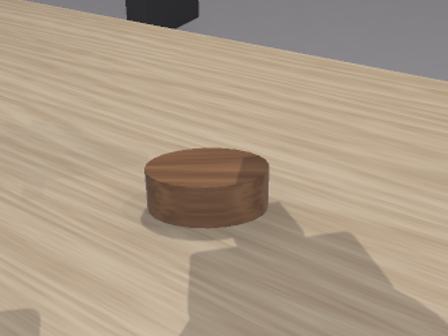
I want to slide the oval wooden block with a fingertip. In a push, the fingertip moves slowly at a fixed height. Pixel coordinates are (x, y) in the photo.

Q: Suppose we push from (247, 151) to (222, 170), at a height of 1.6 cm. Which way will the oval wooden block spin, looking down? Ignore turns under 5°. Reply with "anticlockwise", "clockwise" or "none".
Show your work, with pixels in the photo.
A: In the photo, it goes mostly left.
The center of mass is at (206, 186).
The push's line passes through the center of mass.
Pushing left, through the center of mass, slides it with almost no turn.
Answer: none
